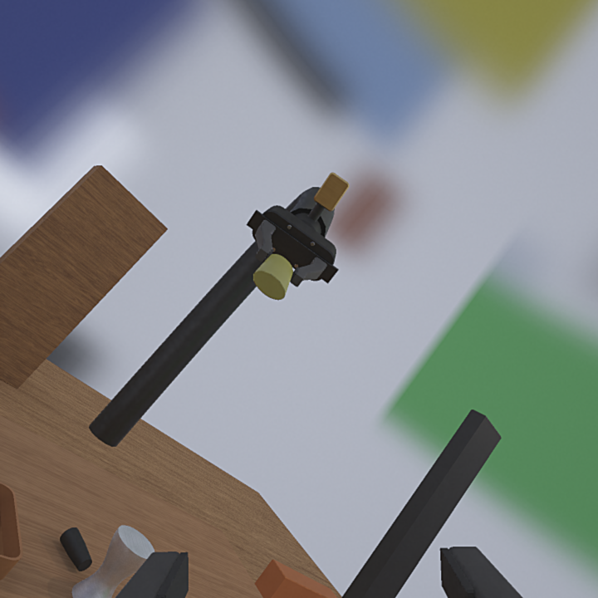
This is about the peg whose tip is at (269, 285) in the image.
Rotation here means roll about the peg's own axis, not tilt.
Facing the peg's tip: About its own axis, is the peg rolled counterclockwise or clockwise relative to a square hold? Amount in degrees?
clockwise, 6°
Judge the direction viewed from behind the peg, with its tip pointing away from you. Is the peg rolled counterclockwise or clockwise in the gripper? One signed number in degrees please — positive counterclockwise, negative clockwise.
6
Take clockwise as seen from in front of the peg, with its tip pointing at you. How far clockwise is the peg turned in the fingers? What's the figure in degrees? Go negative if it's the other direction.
6
